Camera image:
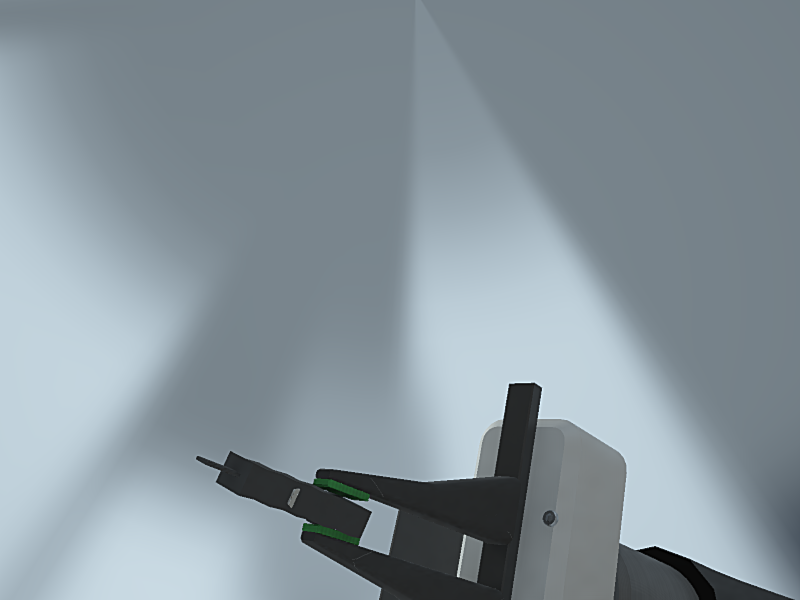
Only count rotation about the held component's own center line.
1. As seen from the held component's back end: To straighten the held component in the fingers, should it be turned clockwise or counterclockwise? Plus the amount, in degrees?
Clockwise, 15 degrees

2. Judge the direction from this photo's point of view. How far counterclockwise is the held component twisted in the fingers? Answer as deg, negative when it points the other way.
-15
